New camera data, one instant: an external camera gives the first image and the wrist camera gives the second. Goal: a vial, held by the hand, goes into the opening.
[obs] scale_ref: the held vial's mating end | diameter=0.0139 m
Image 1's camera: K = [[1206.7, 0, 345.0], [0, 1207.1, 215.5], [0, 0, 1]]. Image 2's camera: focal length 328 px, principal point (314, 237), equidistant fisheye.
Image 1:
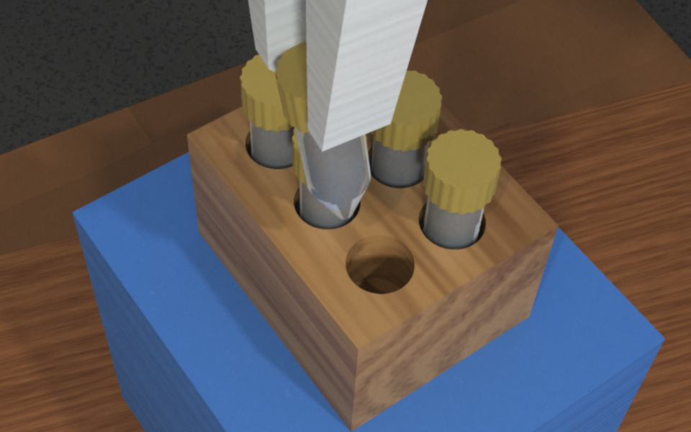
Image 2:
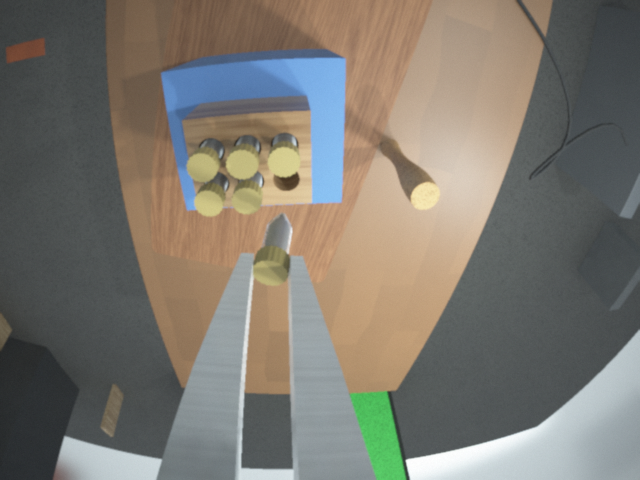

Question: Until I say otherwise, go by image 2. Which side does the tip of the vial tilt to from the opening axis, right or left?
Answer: Right
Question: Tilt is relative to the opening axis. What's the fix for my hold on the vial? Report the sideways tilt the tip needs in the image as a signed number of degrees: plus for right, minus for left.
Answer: -6.9°
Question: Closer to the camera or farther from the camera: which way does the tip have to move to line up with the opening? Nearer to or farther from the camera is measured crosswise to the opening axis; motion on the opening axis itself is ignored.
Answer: Closer
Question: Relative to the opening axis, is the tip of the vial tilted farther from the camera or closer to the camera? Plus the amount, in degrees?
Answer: Closer, 5.0°
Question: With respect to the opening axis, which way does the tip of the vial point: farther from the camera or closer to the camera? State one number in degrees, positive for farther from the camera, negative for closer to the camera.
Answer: -5.0
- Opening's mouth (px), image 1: (380, 264)
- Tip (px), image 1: (344, 213)
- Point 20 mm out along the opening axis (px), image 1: (384, 217)
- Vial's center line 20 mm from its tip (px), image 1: (334, 154)
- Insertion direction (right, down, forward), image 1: [-0.03, 0.56, 0.82]
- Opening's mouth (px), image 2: (286, 179)
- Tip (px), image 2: (282, 214)
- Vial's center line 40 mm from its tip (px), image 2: (271, 264)
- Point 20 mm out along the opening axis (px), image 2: (286, 194)
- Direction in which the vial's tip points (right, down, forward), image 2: [0.06, -0.65, 0.76]
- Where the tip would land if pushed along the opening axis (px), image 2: (283, 193)
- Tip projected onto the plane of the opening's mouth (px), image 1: (341, 275)
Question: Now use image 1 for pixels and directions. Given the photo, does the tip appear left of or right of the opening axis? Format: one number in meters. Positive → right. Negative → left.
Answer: -0.009
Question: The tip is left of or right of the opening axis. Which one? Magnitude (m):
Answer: Left, 0.009 m
